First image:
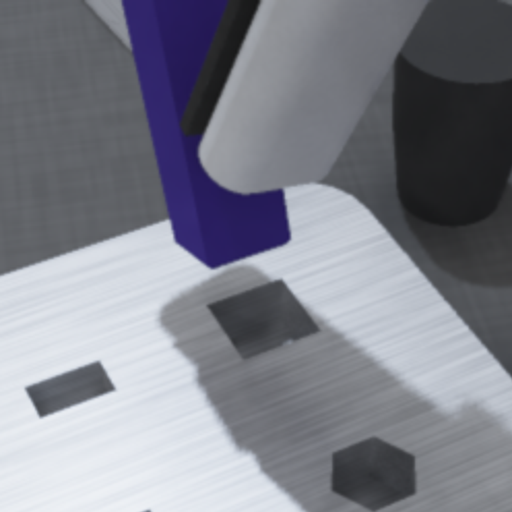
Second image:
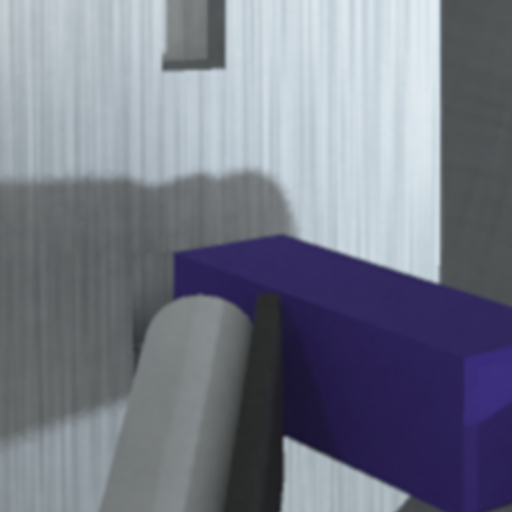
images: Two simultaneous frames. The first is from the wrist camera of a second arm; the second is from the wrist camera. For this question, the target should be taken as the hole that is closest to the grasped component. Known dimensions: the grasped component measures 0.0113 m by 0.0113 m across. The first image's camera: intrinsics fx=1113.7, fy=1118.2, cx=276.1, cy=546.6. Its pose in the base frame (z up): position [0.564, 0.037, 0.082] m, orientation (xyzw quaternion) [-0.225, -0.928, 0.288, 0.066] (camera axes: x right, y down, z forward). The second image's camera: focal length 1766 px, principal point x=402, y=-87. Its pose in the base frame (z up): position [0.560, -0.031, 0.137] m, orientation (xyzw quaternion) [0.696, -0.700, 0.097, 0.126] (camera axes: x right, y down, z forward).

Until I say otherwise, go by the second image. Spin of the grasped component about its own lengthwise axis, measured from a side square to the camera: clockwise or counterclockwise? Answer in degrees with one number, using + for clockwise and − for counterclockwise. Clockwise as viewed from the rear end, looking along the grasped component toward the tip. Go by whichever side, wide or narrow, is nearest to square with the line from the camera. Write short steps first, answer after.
Across its tip, its midline runs from x=224, y=361 to x=224, y=249
Square to the camera, that would run from x=202, y=360 to x=245, y=251
So it's rolled about 27° counterclockwise
Final answer: -27

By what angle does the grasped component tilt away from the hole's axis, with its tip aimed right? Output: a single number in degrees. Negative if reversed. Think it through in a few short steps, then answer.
Tip at x=224, y=305
30 mm back along its center line: x=449, y=393
If it were straight, that would be at x=315, y=410
The difference has a component of 142.6 px right
At about 13.22 px/mm, that's 142.6 / 13.22 = 10.8 mm
Its rear end leans asin(10.8 / 30) = 21° that way, so its tip points left
Final answer: -21

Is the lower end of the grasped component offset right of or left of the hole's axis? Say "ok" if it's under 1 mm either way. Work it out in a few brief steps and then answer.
Tip at x=224, y=305, hole at x=194, y=310
Gap along the axis ≈ 14.3 mm
Pushed straight in, it lands at x=191, y=268
Its miss has a component of 2.7 px left
Scale that way ≈ 10.44 px/mm
Offset = 2.7 / 10.44 = 0.3 mm
Final answer: ok

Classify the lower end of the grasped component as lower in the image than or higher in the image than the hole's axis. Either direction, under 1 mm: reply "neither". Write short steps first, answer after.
Tip at x=224, y=305, hole at x=194, y=310
Gap along the axis ≈ 14.3 mm
Pushed straight in, it lands at x=191, y=268
Its miss has a component of 42.9 px up in the image
Scale that way ≈ 10.44 px/mm
Offset = 42.9 / 10.44 = 4.1 mm
Final answer: higher
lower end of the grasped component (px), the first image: x=233, y=246
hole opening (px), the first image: x=263, y=317
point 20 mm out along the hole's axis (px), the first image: x=260, y=197
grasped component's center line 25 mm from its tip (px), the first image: x=192, y=33
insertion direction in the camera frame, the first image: [0.01, 0.56, 0.83]
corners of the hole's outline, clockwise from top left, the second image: x=132, y=253, x=255, y=244, x=255, y=366, x=133, y=377
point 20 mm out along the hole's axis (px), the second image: x=242, y=370
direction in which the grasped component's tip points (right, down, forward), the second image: [-0.63, -0.04, 0.77]
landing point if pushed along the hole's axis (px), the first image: x=237, y=329

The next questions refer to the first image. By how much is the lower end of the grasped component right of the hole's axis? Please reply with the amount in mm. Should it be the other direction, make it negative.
-3.6

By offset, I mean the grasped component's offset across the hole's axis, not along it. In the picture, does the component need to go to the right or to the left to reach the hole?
It needs to go to the right.
